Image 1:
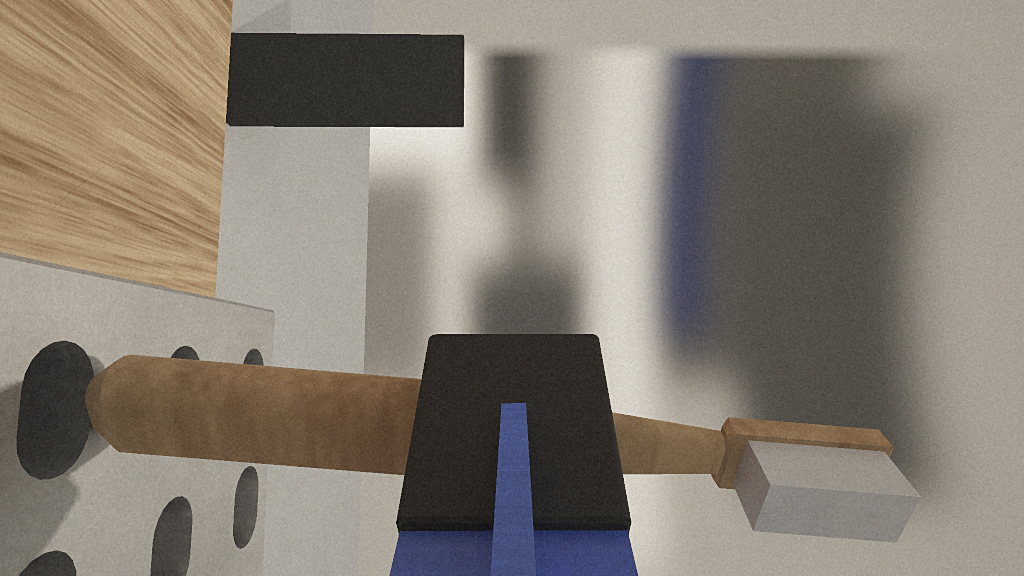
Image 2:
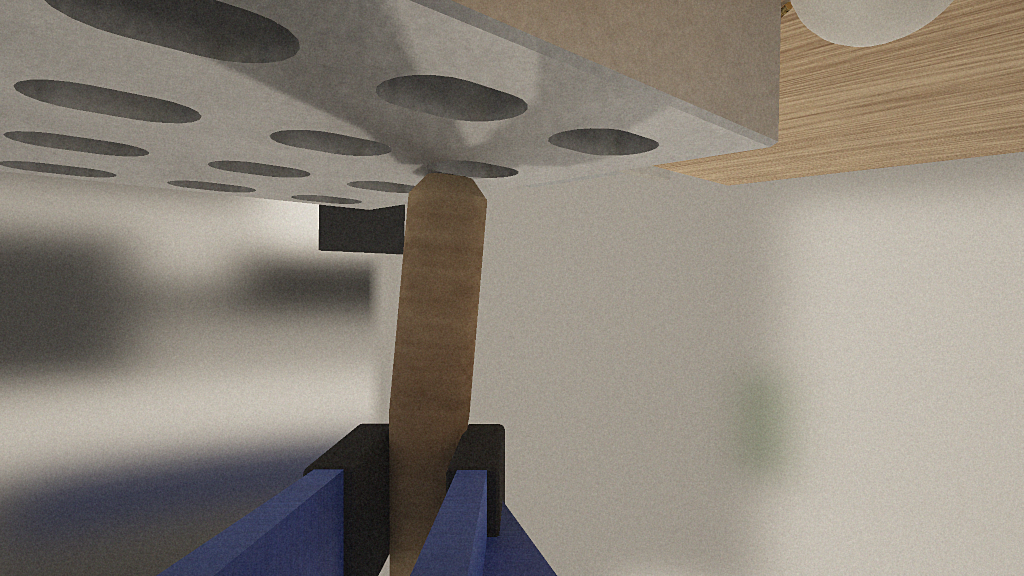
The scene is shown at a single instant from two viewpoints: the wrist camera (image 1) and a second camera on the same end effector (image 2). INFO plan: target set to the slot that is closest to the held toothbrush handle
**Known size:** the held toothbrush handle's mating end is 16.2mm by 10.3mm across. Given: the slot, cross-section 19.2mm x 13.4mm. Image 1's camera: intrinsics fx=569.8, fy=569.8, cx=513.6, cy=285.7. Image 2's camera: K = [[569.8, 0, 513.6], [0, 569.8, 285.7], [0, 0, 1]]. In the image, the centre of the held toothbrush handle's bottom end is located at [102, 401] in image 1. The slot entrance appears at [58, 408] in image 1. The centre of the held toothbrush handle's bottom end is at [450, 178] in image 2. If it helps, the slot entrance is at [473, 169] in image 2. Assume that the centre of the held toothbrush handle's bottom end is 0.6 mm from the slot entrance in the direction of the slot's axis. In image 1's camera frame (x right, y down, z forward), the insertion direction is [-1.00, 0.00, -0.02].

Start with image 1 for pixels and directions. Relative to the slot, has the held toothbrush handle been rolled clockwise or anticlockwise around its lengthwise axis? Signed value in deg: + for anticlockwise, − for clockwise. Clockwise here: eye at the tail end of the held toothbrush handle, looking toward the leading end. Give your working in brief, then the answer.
Across its leading end, its midline runs from [95, 376] to [109, 426]
Matched to the slot, that would run from [107, 370] to [97, 433]
So it's rolled about 33° anticlockwise
Answer: 33
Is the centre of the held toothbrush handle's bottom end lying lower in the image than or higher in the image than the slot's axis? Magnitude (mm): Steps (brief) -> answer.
Leading end at [102, 401], slot at [58, 408]
Gap along the axis ≈ 0.6 mm
Pushed straight in, it lands at [98, 401]
Its miss has a component of 6.7 px toward the top of the picture
Scale that way ≈ 6.94 px/mm
Offset = 6.7 / 6.94 = 1.0 mm
Answer: 1.0 mm higher
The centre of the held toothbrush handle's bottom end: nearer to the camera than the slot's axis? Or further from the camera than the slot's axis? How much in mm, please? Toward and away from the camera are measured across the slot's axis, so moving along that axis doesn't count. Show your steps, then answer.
Image 1: leading end at [102, 401], slot at [58, 408]
Image 2: leading end at [450, 178], slot at [473, 169]
Let g be the gap along the axis, d the offset away from image 1's camera, and s the offset downward in image 1
s ≈ -1.0 mm
In image 1 it looks 5.3 mm out along the axis: 0.8 g + 0.6 d = 5.3
In image 2 it looks -4.8 mm across the axis (right is positive): -0.69 d - 0.73 s = -4.8
Solving: g = 0.6 mm, d = 8.0 mm
Answer: 8.0 mm further
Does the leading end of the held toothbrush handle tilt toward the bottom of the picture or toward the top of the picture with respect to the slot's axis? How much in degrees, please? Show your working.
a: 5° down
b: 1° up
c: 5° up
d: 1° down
Leading end at [102, 401]
50 mm back along its center line: [422, 428]
If it were straight, that would be at [424, 399]
The difference has a component of 28.8 px toward the bottom of the picture
At about 6.51 px/mm, that's 28.8 / 6.51 = 4.4 mm
Its tail end leans asin(4.4 / 50) = 5° that way, so its leading end points toward the top of the picture
Answer: c
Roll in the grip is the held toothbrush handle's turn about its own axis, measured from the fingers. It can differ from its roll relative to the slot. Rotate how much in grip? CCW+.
+11°
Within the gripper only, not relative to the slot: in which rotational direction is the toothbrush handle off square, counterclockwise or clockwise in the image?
Clockwise
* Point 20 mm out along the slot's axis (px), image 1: [201, 407]
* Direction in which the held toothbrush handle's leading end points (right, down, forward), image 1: [-1.00, -0.09, -0.01]
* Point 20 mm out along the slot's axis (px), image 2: [472, 272]
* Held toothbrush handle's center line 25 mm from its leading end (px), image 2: [439, 298]
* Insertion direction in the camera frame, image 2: [0.01, -1.00, -0.01]
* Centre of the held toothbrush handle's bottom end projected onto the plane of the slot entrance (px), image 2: [450, 175]
